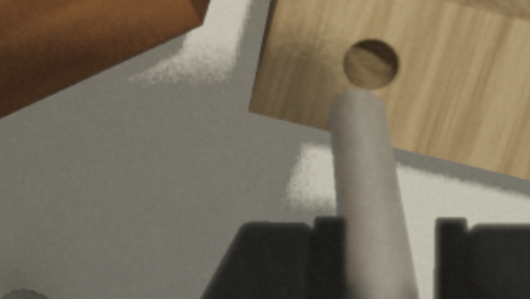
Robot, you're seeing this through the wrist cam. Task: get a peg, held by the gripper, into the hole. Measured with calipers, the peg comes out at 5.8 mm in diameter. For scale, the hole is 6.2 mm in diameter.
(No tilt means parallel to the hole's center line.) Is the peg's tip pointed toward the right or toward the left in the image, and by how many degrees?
Toward the left, 3°
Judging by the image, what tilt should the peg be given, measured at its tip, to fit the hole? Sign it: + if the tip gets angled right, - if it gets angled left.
3°
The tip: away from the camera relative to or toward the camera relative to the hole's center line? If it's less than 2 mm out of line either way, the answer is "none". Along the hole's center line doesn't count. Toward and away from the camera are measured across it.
none
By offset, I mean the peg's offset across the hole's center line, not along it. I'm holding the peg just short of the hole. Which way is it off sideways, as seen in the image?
Left.
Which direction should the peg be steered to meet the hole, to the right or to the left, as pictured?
It should be steered to the right.
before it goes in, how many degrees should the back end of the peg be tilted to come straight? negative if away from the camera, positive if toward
-4°
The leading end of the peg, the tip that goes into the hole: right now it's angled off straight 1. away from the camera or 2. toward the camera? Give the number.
1
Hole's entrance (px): [370, 66]
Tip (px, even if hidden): [357, 113]
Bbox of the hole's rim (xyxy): [343, 41, 398, 91]
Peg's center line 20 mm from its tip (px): [368, 199]
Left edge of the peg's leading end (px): [334, 113]
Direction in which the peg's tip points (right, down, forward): [-0.08, -0.24, 0.97]
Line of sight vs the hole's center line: 25°
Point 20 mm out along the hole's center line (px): [369, 153]
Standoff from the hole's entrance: 11 mm
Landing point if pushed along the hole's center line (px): [359, 66]
